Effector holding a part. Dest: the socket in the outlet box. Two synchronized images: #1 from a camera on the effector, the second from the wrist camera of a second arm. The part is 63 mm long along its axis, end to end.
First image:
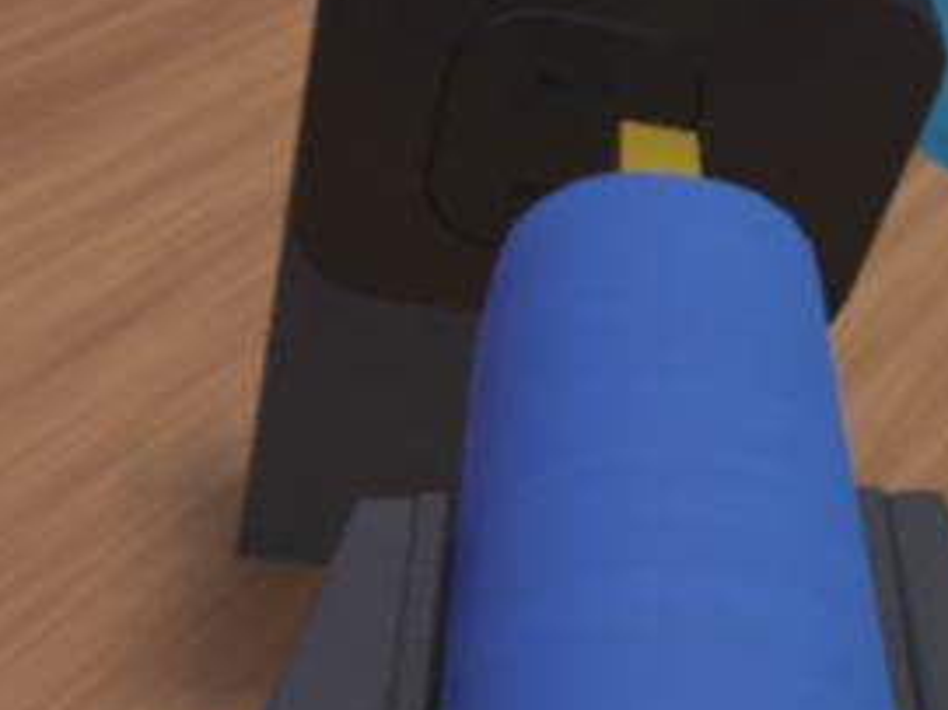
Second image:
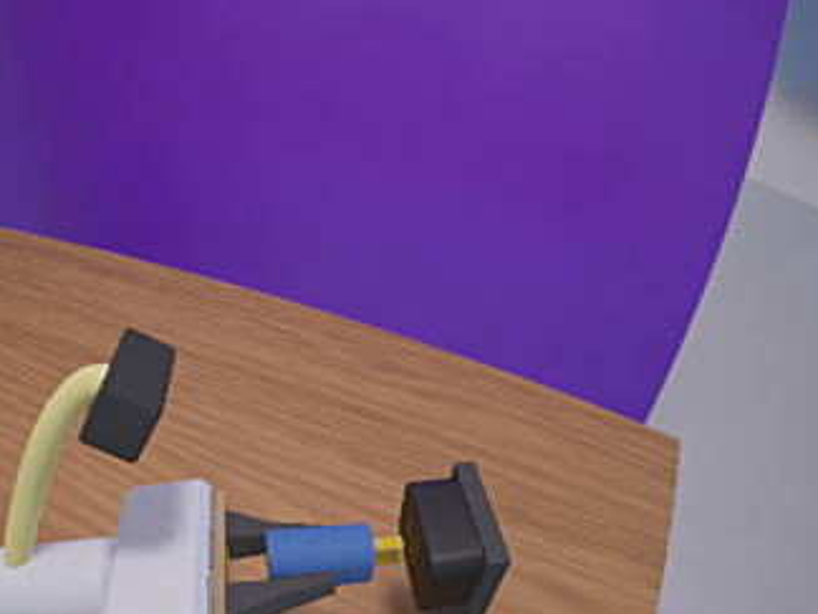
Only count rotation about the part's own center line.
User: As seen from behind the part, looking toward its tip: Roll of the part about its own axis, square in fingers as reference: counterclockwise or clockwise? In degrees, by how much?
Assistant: clockwise, 14 degrees
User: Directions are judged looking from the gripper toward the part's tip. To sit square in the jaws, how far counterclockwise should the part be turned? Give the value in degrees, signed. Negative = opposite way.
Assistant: 14
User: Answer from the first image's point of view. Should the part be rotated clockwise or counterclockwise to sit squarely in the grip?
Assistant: counterclockwise
